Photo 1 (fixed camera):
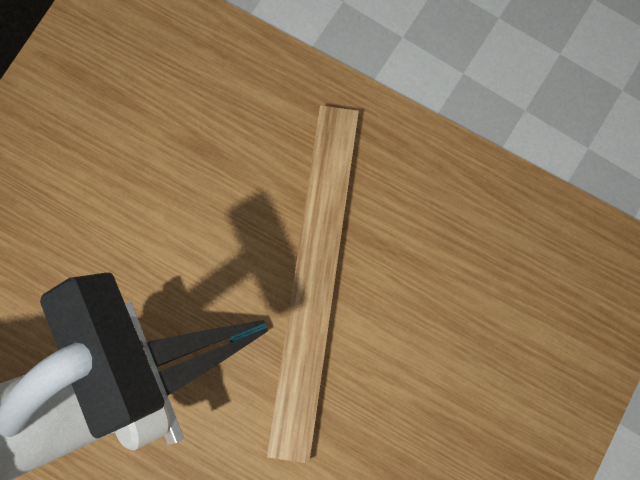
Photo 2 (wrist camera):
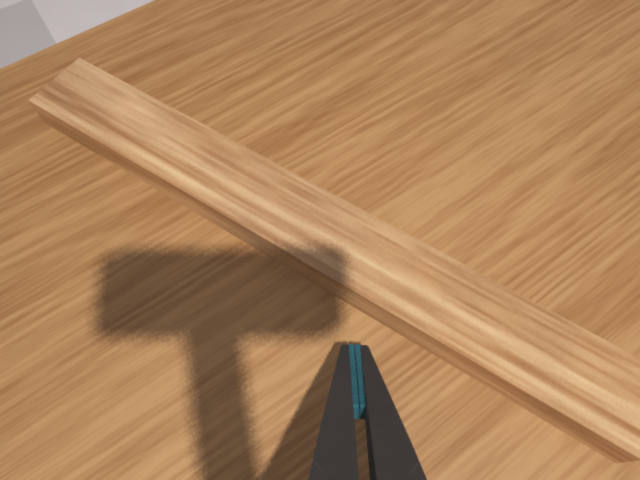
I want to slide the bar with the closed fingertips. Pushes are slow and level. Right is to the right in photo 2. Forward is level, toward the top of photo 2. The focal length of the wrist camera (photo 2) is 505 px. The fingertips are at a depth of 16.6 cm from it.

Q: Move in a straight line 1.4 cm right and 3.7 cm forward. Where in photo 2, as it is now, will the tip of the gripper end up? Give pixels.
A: (390, 248)

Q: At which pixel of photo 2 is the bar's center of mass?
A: (303, 227)

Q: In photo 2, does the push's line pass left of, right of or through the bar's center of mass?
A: Right of it

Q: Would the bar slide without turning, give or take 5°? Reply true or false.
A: false
